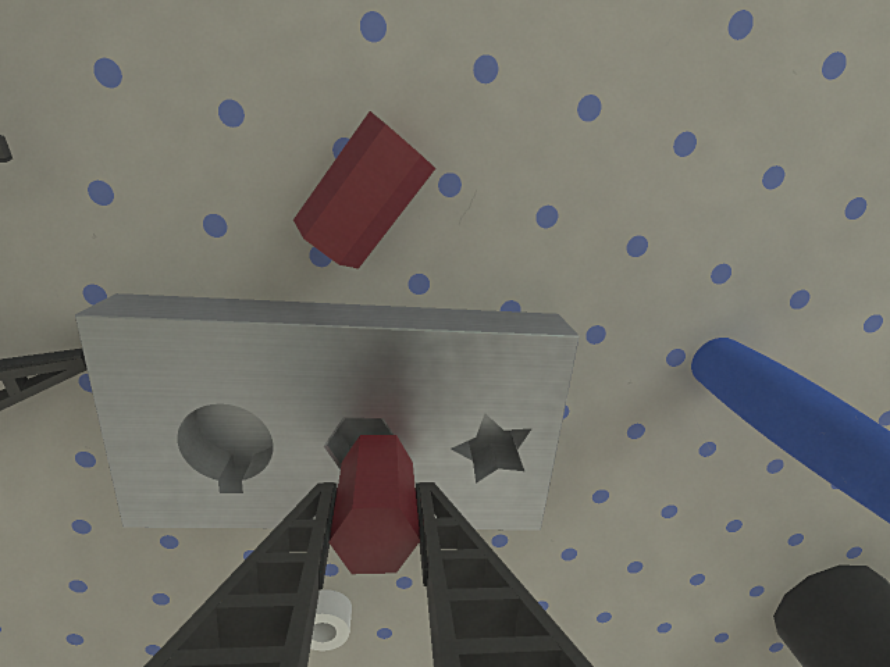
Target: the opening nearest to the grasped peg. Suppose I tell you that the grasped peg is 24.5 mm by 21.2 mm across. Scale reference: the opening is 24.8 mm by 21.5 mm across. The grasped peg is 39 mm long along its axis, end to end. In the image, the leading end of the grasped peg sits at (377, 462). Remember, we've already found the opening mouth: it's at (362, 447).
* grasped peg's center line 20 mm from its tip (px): (376, 497)
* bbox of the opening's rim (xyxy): [328, 419, 396, 472]
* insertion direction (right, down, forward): [-0.06, -0.37, 0.92]
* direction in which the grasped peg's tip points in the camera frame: [-0.10, -0.29, 0.95]
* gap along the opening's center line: 1.2 mm
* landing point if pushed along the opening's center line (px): (377, 459)
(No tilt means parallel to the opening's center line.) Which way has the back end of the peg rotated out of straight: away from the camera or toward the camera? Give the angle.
Toward the camera, 5.0°
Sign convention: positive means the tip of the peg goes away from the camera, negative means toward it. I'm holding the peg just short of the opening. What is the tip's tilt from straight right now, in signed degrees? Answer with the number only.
5.0
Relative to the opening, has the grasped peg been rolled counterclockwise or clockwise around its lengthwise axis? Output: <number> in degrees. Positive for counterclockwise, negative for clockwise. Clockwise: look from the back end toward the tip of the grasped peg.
0.0
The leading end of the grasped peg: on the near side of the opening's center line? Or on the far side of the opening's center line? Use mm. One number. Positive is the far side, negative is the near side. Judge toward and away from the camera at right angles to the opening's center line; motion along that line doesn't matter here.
4.9
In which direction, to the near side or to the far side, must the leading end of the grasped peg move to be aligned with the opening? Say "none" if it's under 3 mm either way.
near side
